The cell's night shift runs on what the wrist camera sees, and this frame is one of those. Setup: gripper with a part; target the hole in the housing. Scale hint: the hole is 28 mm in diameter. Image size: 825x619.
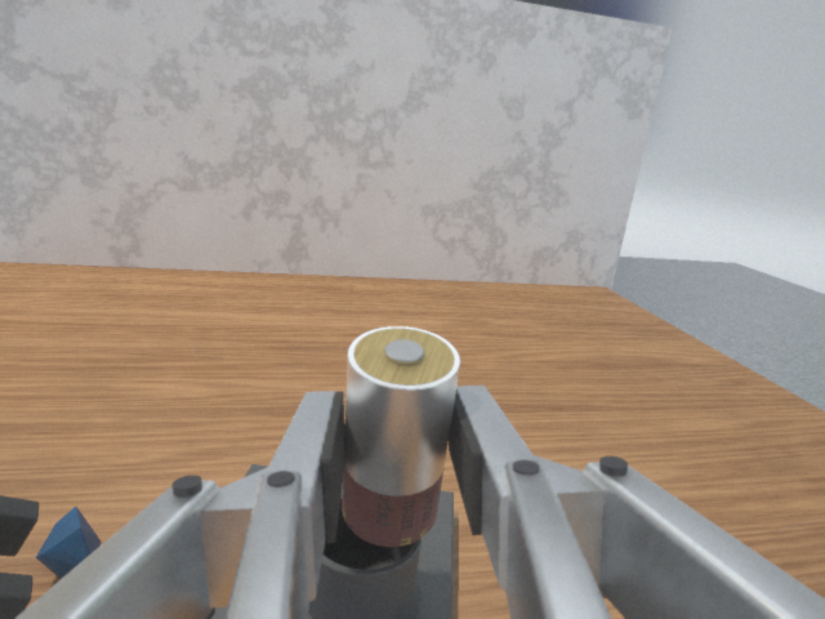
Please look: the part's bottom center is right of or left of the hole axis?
right

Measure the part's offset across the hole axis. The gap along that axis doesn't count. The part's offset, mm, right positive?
6.3 mm

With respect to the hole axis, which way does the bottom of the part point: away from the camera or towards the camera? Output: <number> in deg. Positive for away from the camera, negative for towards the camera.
10

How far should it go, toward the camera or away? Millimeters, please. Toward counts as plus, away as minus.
+4.3 mm

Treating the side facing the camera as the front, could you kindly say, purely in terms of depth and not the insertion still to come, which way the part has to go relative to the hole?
Toward the front

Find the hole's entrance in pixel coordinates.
(364, 529)

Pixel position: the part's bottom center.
(389, 507)

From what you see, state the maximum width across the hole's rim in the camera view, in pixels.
104 px

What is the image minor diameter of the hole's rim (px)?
74 px

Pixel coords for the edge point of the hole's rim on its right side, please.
(415, 534)

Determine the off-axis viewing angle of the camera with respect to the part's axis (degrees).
42°

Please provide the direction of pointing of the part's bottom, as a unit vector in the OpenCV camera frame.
[-0.09, 0.87, 0.48]

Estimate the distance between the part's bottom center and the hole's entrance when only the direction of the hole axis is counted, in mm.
4.5 mm

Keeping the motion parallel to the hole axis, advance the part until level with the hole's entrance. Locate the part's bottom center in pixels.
(388, 520)
